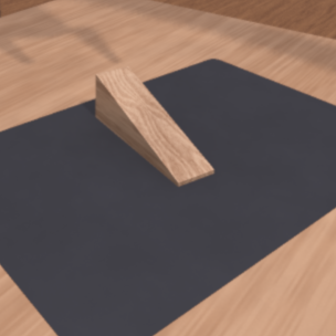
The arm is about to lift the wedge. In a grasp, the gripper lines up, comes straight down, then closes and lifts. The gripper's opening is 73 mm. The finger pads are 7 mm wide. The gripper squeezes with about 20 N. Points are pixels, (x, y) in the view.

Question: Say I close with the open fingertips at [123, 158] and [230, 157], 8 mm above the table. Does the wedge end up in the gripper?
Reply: No.
